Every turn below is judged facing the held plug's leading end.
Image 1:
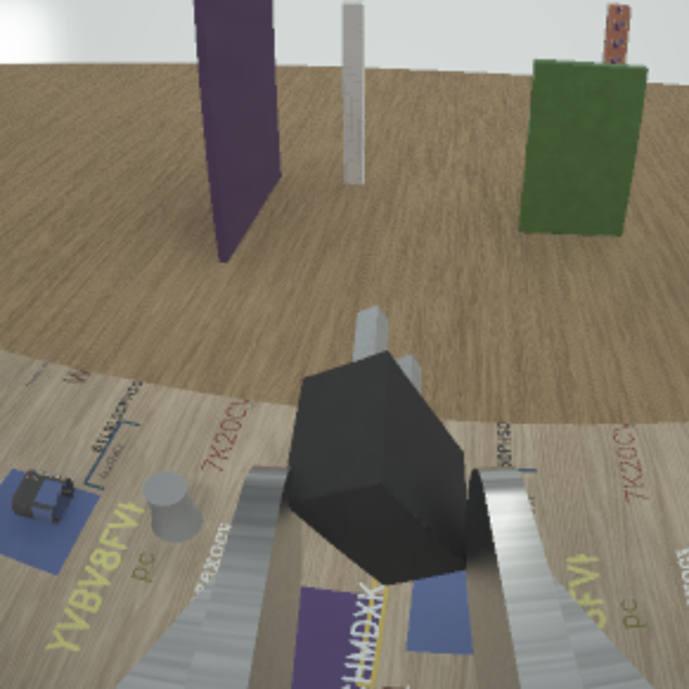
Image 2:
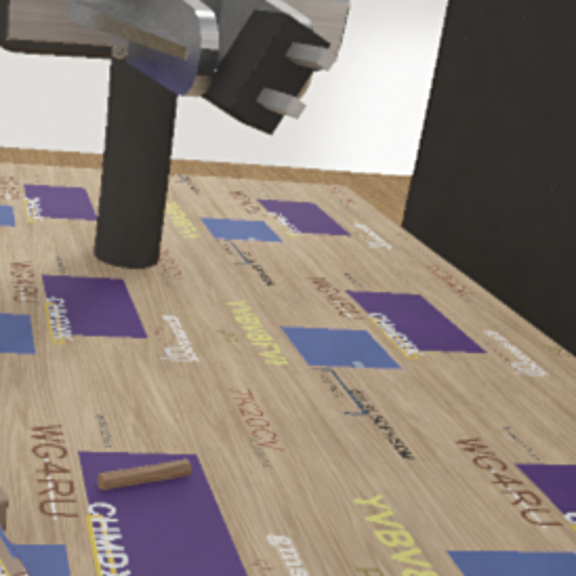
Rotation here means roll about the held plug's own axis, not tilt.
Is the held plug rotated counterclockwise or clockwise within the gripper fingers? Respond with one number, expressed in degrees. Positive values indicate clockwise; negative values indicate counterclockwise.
28
